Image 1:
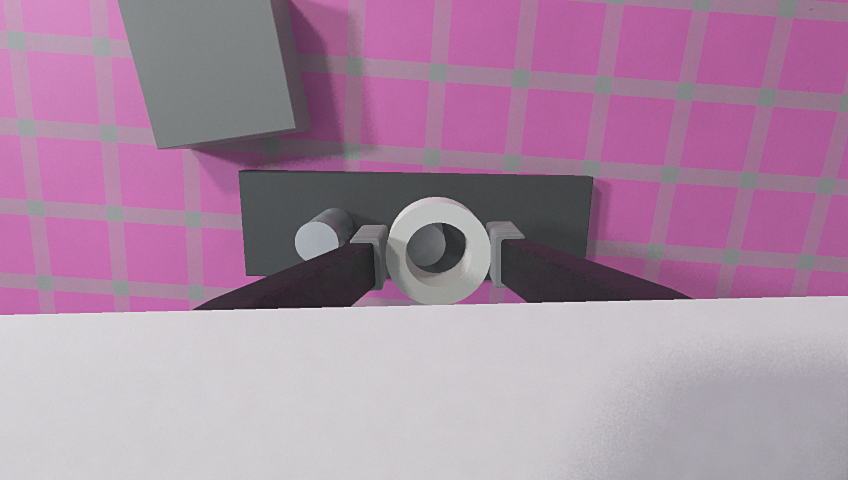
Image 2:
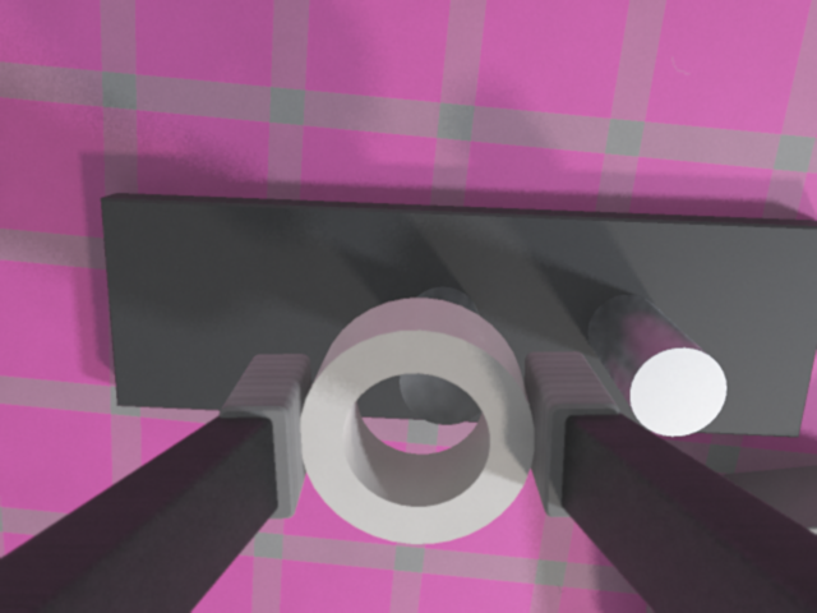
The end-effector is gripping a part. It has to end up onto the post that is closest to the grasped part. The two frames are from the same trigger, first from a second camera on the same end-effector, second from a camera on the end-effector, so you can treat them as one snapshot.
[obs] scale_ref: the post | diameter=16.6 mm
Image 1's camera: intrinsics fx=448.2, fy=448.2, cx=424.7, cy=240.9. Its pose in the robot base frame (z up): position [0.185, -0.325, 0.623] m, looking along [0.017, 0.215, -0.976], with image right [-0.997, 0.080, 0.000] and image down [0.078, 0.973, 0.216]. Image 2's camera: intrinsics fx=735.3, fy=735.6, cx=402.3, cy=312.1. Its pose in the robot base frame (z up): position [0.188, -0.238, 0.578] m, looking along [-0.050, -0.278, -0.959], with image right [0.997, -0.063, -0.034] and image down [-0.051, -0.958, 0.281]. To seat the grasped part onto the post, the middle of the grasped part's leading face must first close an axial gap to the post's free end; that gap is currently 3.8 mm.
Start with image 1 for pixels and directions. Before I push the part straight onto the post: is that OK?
No. Move the part 5 mm left. Then guide it straight on.
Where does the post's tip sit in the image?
(423, 244)
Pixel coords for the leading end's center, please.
(435, 244)
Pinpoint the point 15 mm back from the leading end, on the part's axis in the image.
(438, 253)
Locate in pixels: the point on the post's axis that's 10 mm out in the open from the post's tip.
(423, 251)
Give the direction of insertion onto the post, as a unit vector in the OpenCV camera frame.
[0.00, -0.22, 0.98]
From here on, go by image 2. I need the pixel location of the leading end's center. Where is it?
(420, 396)
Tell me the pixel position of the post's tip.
(446, 382)
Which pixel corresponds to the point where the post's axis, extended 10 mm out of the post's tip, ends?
(447, 405)
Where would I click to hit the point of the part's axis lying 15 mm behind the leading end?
(416, 435)
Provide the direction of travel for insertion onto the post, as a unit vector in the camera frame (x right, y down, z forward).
[0.03, -0.28, 0.96]
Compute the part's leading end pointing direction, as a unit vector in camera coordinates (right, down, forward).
[0.06, -0.29, 0.95]
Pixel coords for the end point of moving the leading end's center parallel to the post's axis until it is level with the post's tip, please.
(420, 387)
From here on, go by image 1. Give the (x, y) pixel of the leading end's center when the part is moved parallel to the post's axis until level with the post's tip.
(435, 242)
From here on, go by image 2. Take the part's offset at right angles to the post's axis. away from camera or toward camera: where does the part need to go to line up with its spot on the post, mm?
toward camera, 1 mm
